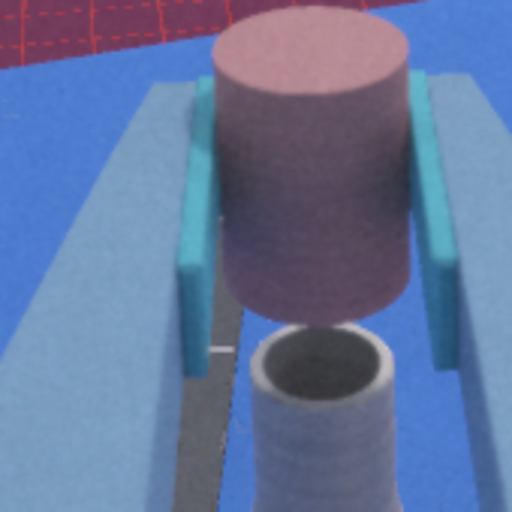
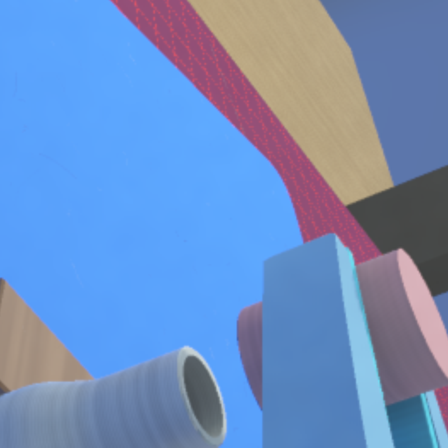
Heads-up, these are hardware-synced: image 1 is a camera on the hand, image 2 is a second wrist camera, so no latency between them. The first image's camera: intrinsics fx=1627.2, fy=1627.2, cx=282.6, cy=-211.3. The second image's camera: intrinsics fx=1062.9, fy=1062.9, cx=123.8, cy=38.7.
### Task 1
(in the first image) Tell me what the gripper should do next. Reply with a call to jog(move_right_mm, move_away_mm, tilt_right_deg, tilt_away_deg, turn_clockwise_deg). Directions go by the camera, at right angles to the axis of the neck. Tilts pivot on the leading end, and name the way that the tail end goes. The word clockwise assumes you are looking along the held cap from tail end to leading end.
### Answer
jog(0.1, -0.2, 0, 0, 0)
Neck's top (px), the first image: (321, 362)
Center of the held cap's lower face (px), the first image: (317, 272)
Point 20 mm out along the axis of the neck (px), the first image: (315, 156)
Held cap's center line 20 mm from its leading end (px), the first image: (310, 58)
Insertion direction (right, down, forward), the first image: [0.03, 0.96, 0.29]
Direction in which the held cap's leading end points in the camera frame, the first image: [0.03, 0.96, 0.29]
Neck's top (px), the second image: (203, 395)
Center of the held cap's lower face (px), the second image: (266, 371)
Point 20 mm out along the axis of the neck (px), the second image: (350, 343)
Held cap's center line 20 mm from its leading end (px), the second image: (419, 317)
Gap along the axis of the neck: 8.8 mm
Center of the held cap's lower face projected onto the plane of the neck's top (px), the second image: (202, 393)
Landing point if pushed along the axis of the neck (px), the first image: (320, 360)
